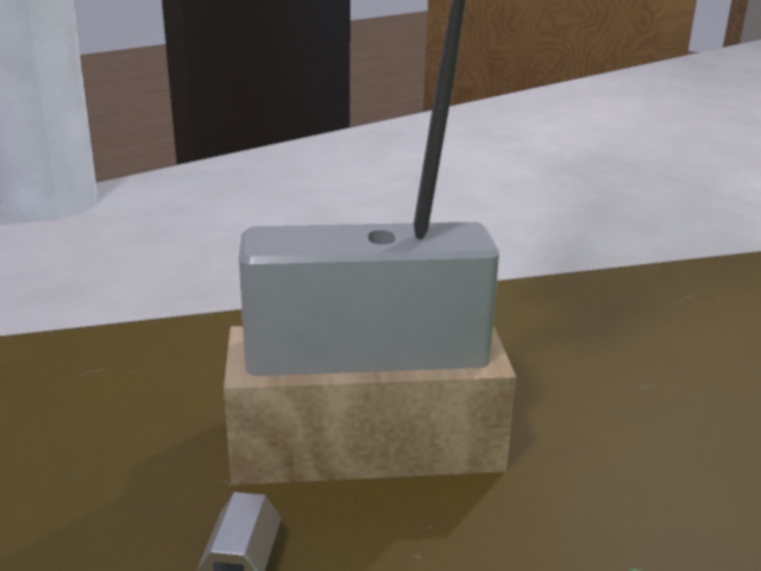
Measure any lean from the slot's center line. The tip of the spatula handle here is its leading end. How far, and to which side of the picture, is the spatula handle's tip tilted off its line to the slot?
7° to the left
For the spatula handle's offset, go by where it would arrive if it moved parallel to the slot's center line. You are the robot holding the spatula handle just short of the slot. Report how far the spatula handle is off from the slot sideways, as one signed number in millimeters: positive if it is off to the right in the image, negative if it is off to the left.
+13 mm
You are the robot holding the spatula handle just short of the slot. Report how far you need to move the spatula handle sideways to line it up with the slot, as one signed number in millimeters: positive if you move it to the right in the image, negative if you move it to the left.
-13 mm
